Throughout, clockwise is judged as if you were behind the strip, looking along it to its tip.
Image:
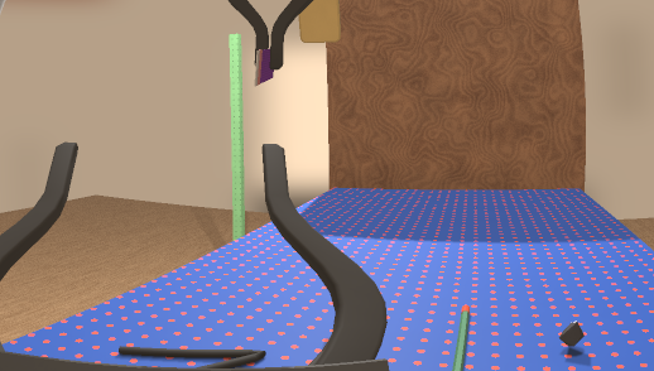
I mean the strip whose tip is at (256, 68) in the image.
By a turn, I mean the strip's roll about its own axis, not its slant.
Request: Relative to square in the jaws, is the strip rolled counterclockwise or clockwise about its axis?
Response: counterclockwise
